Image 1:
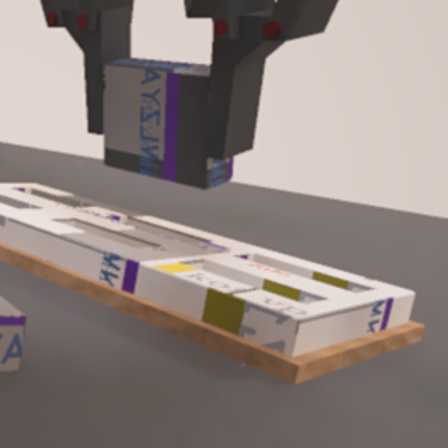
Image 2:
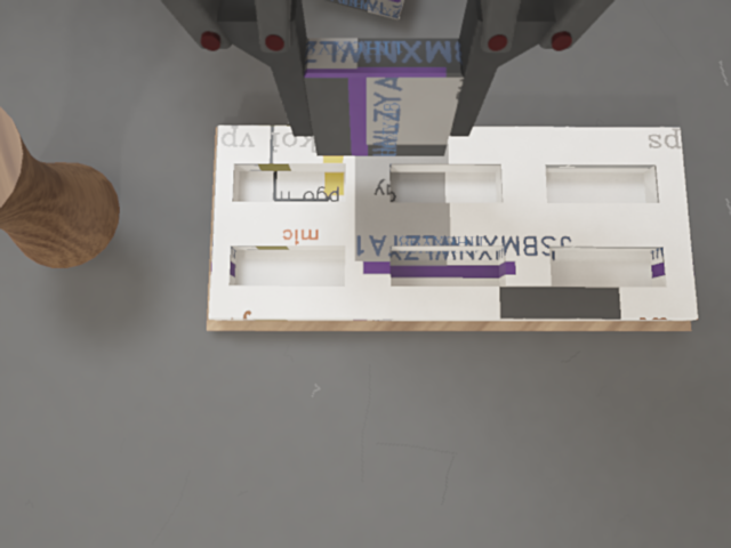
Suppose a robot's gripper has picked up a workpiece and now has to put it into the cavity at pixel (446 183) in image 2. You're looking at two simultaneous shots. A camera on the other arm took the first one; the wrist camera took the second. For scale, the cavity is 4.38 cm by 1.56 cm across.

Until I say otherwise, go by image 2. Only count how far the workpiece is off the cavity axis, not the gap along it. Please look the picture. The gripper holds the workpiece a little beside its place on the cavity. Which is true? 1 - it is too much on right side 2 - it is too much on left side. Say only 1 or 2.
2

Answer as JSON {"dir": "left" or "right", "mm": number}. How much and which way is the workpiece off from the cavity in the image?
{"dir": "left", "mm": 27.1}

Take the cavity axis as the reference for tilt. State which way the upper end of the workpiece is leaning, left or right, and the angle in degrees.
Left, 4 degrees

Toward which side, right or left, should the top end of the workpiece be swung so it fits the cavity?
right

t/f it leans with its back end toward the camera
false
